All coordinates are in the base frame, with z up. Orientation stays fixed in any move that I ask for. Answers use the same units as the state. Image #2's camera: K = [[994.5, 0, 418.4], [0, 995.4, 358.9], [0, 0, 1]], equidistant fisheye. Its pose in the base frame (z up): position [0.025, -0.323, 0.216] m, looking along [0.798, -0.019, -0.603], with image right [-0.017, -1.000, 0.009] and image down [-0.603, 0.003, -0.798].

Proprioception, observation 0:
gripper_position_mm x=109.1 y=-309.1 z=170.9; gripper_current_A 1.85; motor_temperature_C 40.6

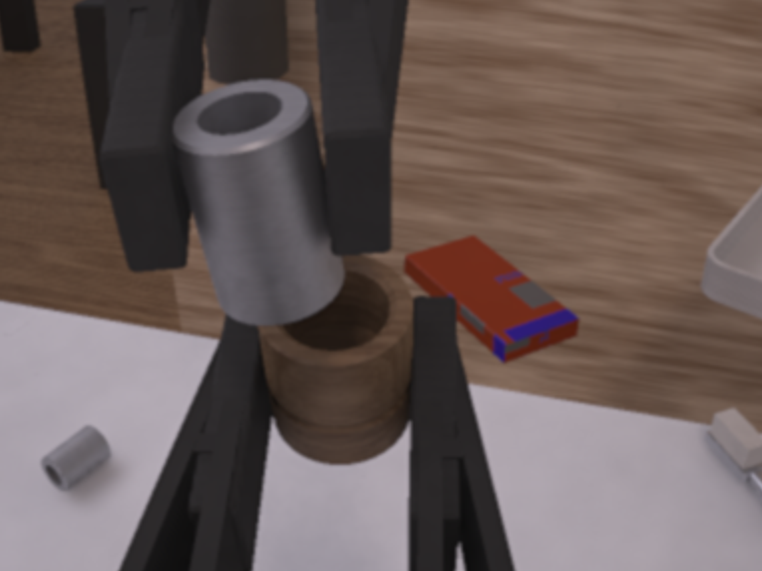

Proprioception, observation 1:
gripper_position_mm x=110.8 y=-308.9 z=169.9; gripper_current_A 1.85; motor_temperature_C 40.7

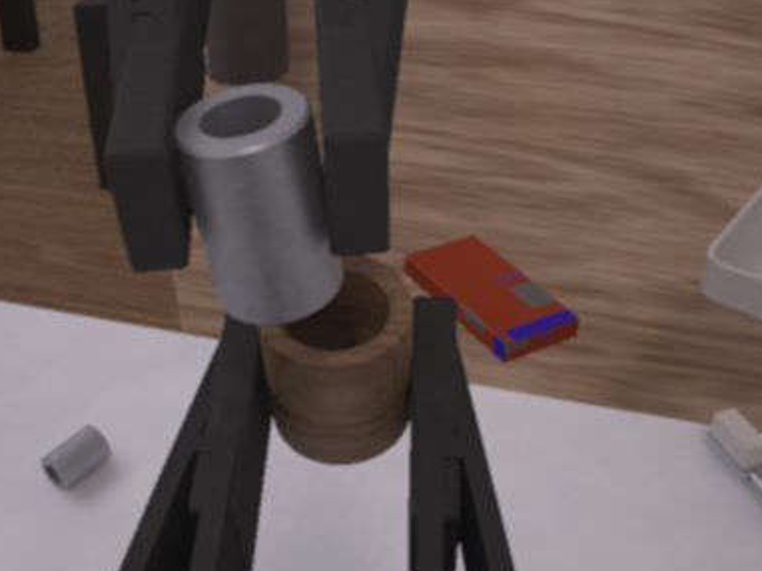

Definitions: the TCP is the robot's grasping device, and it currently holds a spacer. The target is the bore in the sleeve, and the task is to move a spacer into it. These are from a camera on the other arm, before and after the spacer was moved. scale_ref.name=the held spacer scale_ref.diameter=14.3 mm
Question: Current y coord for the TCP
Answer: -308.9 mm

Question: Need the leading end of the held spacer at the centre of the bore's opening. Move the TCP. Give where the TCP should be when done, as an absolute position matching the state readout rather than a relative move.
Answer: x=124.8 y=-313.8 z=157.5

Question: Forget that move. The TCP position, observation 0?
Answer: x=109.1 y=-309.1 z=170.9

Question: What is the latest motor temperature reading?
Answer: 40.7 C

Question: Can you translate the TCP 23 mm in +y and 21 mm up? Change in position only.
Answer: x=0.0 y=23.0 z=21.0
